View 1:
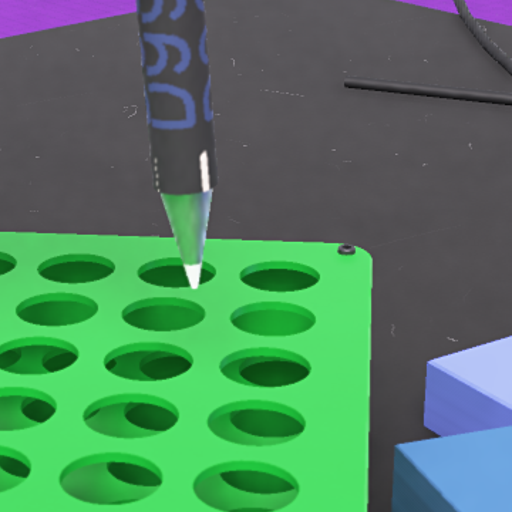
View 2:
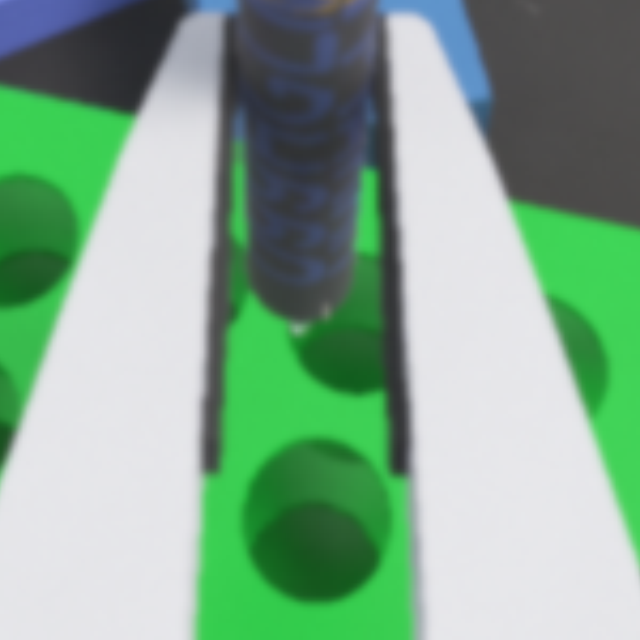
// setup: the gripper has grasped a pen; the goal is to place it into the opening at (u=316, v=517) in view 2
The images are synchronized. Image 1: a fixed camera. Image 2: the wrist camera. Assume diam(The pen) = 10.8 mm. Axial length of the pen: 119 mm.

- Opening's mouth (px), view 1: [130, 415]
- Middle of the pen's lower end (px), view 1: [194, 287]
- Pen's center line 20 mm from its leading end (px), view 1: [185, 177]
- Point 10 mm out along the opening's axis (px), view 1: [129, 363]
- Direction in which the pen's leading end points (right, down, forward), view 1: [0.11, 0.92, 0.38]
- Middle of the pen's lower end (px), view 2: [298, 328]
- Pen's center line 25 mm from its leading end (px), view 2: [300, 243]
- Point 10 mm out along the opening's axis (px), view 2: [317, 487]
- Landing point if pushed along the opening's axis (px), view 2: [297, 407]
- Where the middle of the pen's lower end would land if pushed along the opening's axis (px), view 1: [195, 406]
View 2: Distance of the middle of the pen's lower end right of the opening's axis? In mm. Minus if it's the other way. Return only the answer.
-3
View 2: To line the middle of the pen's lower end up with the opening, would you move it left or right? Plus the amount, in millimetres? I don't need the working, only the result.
3 mm right
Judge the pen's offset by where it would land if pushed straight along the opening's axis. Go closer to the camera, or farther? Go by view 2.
Closer.
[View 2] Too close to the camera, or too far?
Too far.
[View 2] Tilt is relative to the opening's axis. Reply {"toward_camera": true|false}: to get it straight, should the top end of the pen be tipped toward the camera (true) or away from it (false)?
{"toward_camera": false}
